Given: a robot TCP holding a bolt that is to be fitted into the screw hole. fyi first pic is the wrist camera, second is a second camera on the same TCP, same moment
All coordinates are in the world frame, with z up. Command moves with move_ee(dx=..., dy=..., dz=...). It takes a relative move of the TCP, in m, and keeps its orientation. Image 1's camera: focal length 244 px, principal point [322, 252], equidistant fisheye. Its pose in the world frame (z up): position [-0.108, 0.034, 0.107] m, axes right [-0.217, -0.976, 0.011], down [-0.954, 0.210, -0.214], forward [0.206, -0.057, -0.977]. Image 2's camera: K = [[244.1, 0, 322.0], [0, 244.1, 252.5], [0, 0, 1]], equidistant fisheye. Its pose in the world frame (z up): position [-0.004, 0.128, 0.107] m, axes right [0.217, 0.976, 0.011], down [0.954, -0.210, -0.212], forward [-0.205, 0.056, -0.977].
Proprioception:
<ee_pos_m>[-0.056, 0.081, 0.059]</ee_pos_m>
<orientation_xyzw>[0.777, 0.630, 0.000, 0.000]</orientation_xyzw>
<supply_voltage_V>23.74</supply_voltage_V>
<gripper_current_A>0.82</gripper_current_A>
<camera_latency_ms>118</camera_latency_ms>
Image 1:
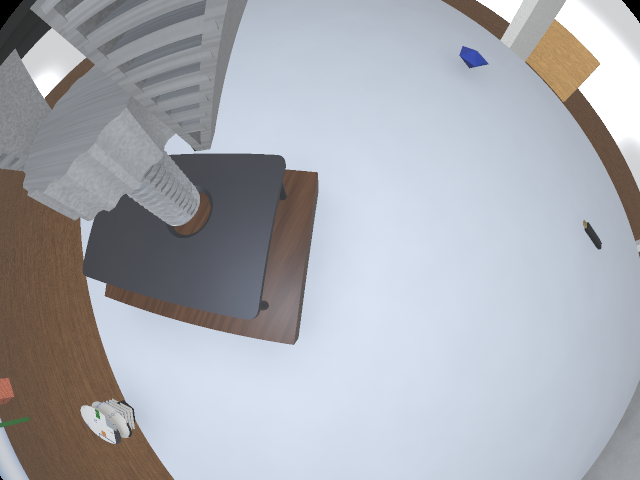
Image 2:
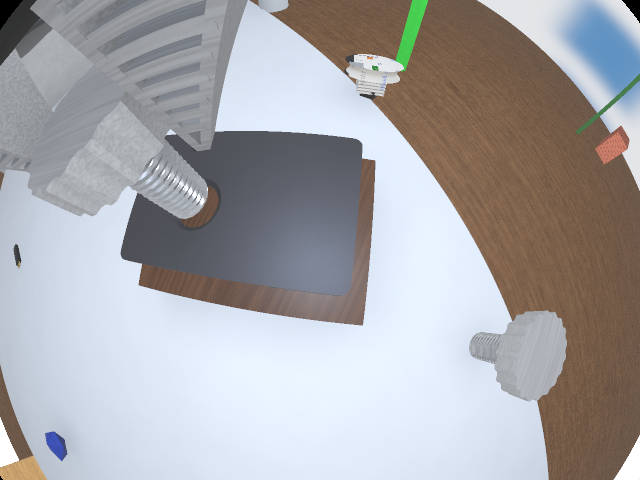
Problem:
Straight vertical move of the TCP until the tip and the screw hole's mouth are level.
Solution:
move_ee(dx=0.000, dy=0.000, dz=-0.006)
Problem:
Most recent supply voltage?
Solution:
23.74 V
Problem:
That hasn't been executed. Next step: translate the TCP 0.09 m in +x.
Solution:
move_ee(dx=0.090, dy=0.000, dz=0.000)
